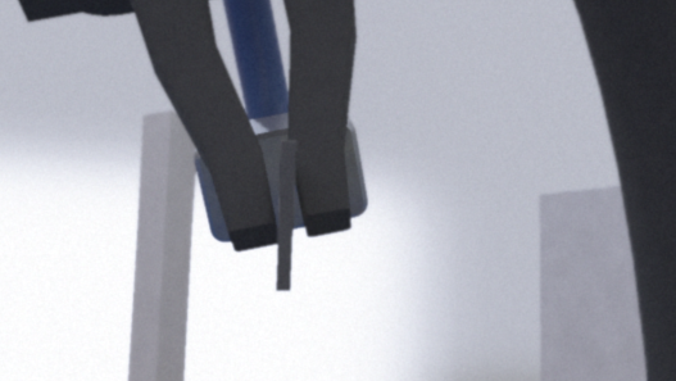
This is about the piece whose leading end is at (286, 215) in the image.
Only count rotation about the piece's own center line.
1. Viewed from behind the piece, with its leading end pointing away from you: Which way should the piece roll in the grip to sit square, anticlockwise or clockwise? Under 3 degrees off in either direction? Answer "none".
clockwise
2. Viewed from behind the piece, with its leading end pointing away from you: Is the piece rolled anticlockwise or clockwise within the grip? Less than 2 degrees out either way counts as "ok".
anticlockwise
